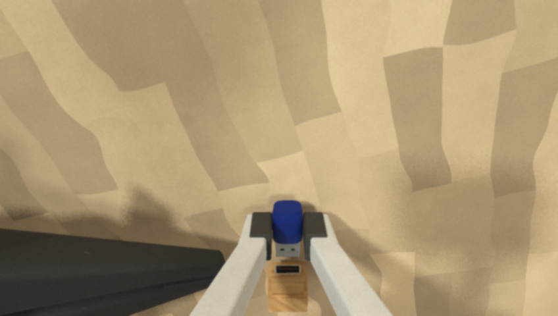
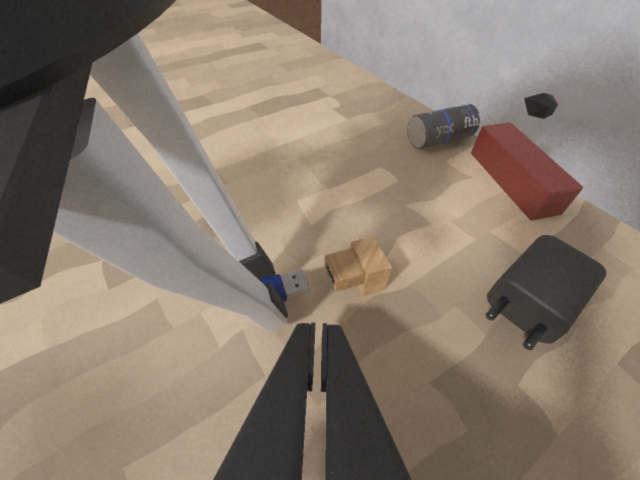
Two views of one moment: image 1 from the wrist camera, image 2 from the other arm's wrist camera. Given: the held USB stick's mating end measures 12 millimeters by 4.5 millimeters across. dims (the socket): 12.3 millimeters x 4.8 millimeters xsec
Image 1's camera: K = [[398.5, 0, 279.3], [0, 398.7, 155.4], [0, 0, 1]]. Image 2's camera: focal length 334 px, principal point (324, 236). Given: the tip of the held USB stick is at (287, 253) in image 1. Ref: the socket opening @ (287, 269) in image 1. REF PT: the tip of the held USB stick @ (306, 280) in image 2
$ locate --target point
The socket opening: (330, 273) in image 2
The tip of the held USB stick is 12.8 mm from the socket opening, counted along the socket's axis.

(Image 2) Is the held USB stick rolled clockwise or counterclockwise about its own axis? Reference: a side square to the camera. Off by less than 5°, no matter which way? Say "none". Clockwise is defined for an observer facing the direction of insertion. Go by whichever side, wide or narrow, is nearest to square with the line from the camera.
counterclockwise
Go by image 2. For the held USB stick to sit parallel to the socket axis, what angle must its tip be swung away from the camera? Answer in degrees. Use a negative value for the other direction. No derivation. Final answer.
0
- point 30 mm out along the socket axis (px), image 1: (287, 230)
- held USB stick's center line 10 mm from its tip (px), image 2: (287, 286)
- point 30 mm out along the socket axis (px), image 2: (273, 290)
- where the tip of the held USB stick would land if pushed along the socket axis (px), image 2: (330, 273)
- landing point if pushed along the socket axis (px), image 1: (287, 269)
